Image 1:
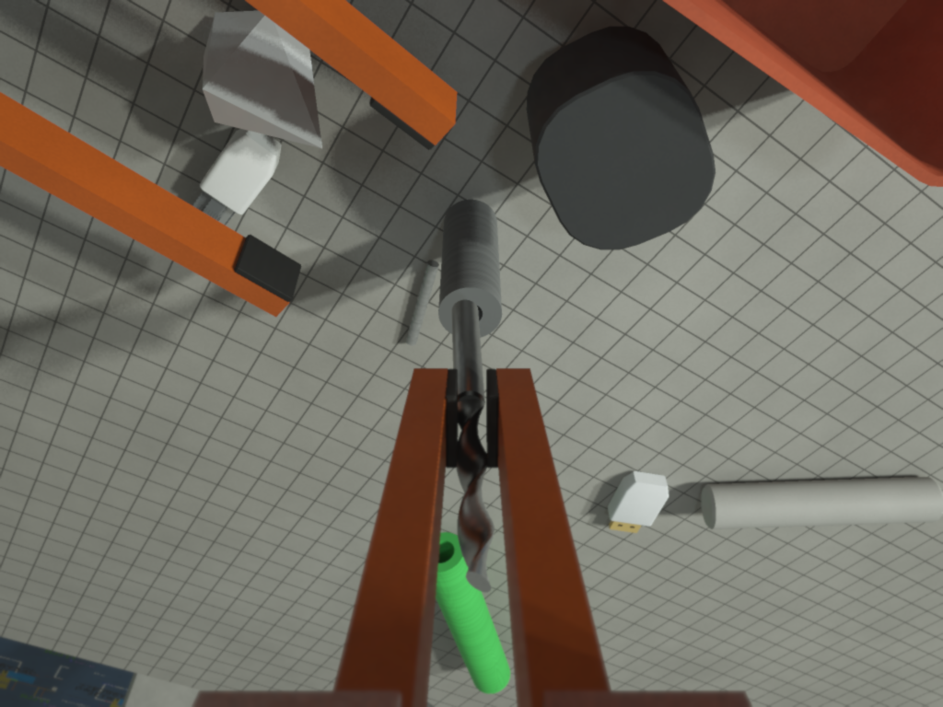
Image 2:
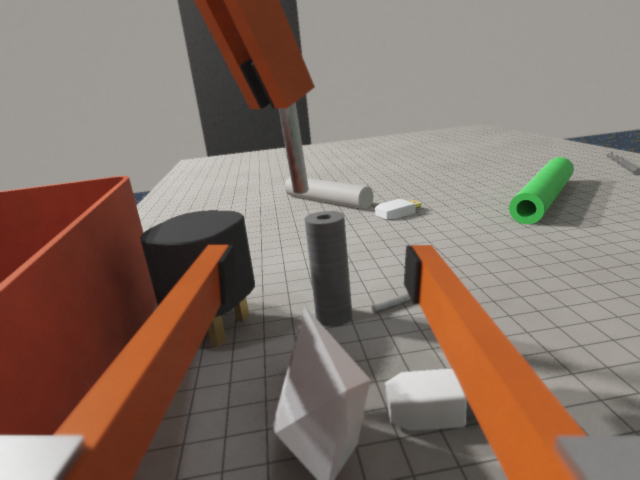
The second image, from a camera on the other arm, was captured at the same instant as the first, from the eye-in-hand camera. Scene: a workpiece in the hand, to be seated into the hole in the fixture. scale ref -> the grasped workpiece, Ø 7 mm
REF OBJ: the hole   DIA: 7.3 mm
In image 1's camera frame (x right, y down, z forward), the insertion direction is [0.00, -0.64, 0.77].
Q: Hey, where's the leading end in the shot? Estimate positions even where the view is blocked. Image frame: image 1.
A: (464, 309)
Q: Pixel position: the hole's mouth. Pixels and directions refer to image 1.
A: (470, 313)
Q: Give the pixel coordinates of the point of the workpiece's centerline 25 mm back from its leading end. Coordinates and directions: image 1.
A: (467, 368)
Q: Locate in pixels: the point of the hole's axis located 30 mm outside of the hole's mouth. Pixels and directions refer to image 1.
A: (470, 382)
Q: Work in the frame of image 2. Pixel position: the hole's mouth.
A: (324, 217)
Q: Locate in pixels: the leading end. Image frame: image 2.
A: (301, 192)
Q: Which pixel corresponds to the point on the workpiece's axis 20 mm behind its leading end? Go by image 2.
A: (293, 145)
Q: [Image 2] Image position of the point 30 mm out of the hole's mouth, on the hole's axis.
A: (317, 151)
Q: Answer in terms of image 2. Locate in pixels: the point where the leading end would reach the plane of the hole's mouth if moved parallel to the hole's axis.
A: (305, 225)
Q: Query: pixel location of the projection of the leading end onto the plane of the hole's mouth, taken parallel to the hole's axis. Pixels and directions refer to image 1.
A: (465, 277)
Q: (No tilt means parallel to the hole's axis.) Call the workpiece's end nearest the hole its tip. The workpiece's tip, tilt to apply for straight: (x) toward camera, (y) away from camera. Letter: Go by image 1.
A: x
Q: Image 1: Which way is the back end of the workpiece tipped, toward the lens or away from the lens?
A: Toward the lens
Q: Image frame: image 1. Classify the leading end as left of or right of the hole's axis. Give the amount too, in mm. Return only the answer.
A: 2 mm left
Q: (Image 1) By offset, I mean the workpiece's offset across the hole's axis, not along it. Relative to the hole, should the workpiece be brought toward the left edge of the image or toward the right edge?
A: It should be brought toward the right edge.
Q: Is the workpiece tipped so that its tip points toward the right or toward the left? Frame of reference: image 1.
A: Its tip points toward the left.
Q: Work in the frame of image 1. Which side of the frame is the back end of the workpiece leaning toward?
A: Right
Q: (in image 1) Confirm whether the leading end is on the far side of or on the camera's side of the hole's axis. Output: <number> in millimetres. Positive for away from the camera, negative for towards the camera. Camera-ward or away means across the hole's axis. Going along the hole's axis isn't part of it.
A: -13
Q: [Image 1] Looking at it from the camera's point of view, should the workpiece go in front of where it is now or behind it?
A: behind
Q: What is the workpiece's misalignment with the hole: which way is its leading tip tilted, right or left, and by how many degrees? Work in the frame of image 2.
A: Right, 2.6 degrees
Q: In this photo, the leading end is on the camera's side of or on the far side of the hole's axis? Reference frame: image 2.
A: Camera's side
